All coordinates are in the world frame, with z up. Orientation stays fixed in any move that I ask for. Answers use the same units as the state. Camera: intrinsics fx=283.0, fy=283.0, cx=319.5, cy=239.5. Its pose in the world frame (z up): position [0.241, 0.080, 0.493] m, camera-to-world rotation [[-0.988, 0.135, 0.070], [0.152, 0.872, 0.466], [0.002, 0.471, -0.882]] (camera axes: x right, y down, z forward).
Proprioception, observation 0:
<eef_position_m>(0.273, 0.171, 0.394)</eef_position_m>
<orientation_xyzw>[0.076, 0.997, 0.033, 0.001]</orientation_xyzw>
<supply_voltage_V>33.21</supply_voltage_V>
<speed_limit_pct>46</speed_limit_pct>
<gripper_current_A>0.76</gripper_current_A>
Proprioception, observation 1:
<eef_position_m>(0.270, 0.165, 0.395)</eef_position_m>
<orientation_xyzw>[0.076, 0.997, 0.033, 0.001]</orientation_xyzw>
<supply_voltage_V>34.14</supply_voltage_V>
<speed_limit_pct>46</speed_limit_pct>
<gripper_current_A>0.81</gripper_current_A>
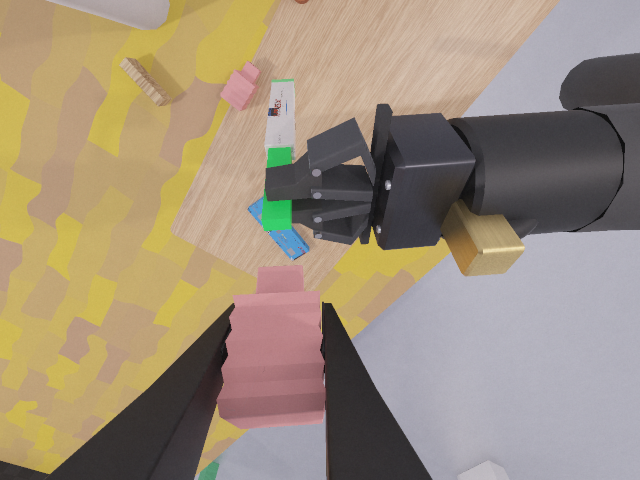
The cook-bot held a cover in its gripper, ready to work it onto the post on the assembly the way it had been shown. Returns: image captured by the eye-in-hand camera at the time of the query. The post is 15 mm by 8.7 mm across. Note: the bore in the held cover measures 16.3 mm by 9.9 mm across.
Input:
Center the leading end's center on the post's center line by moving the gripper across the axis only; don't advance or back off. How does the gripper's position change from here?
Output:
(0.002, -0.006, 0.002)
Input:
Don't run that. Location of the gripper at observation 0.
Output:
(0.273, 0.171, 0.394)
